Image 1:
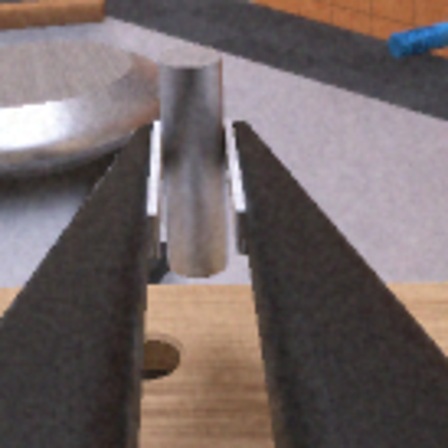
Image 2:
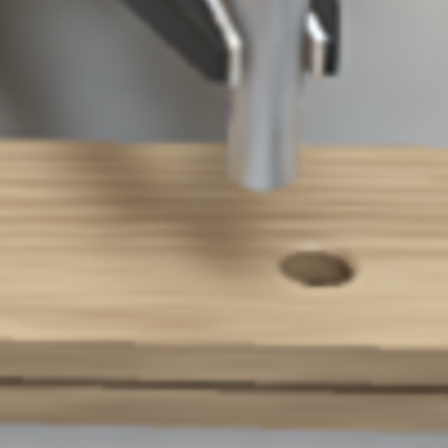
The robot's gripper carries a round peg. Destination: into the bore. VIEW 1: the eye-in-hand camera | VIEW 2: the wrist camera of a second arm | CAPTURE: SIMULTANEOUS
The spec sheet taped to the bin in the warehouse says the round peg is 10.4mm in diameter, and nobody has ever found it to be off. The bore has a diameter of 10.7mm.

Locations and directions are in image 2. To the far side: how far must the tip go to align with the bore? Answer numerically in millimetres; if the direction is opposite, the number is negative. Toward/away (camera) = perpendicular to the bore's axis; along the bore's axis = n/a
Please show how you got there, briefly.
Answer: Image 2: tip at (262, 172), bore at (317, 264)
Image 1: tip at (198, 260), bore at (149, 355)
Let g be the gap along the axis, d the offset away from image 2's camera, and s the offset to the right in image 2
s ≈ -9.2 mm
In image 2 it looks 12.2 mm out along the axis: 0.85 g + 0.53 d + 0.01 s = 12.2
In image 1 it looks 13.4 mm out along the axis: 0.81 g - 0.54 d + 0.22 s = 13.4
Solving: g = 16.7 mm, d = -3.6 mm
=> 3.6

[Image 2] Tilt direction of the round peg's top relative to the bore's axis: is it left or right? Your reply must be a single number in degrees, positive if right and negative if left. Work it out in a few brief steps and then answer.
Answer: Tip at (262, 172)
20 mm back along its center line: (269, 48)
If it were straight, that would be at (275, 49)
The difference has a component of 6.2 px left
At about 7.26 px/mm, that's 6.2 / 7.26 = 0.9 mm
Its top leans asin(0.9 / 20) = 3° that way, so its tip points right
=> -3
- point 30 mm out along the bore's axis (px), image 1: (133, 192)
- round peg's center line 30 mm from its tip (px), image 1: (191, 91)
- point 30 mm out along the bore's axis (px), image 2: (338, 86)
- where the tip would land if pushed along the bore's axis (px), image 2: (253, 269)
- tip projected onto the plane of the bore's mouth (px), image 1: (205, 349)
